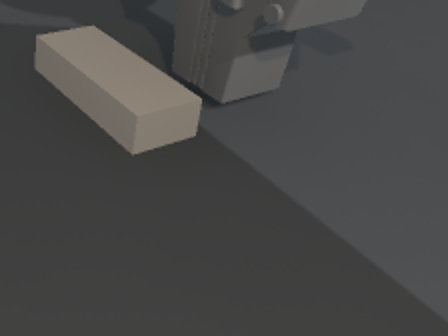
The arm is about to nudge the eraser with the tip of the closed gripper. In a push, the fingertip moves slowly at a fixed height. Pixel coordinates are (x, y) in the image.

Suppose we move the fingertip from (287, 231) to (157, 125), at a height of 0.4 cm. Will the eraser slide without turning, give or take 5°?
Yes
